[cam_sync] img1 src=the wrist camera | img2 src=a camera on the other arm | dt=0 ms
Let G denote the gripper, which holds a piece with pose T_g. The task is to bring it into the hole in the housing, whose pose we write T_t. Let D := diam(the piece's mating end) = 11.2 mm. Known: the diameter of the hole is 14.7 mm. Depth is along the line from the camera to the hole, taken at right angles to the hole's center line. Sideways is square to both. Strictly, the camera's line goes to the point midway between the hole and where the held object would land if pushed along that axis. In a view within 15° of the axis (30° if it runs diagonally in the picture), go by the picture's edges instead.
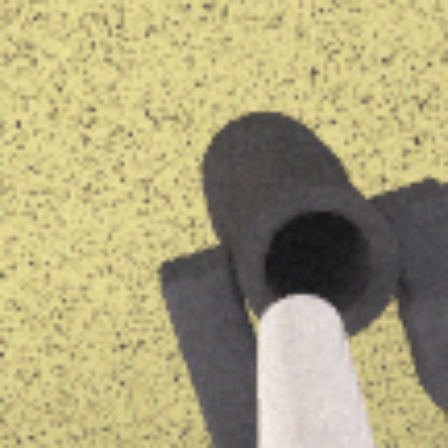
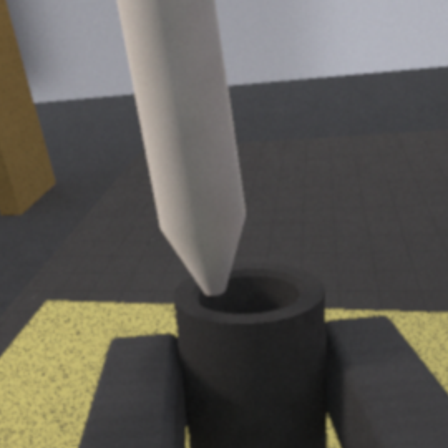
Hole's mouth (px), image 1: [320, 266]
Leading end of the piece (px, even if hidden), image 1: [297, 316]
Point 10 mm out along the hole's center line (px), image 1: [330, 284]
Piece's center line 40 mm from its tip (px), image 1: [312, 421]
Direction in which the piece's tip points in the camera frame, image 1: [-0.01, -0.29, 0.96]
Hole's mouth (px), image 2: [248, 289]
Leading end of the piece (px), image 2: [214, 291]
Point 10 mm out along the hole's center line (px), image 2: [243, 223]
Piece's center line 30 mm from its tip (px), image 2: [176, 59]
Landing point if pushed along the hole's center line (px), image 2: [216, 306]
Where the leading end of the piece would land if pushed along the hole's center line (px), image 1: [295, 312]

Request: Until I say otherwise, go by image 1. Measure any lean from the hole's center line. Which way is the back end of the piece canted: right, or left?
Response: It's canted left.

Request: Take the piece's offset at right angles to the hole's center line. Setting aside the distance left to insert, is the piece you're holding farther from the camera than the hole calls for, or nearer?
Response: Farther

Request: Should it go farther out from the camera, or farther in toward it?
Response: Farther in toward the camera, 4.0 mm.

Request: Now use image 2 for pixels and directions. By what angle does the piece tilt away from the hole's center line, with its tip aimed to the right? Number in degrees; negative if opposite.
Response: 4
